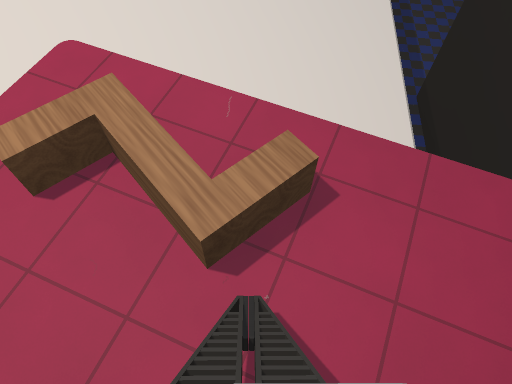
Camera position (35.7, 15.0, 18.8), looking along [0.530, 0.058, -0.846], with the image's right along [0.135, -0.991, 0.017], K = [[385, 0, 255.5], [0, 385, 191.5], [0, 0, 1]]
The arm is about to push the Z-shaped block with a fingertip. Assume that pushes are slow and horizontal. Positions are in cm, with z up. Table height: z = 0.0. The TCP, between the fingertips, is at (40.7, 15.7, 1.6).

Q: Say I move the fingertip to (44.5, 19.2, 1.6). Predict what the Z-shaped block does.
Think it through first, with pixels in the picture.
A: The push goes from (248, 301) to (190, 217).
In the picture, it goes mostly up.
The center of mass is at (156, 164).
The push's line passes through the center of mass.
Pushing up, through the center of mass, slides it with almost no turn.
Answer: It slides along with almost no turn.

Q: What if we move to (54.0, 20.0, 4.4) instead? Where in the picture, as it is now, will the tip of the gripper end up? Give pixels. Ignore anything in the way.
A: (208, 49)
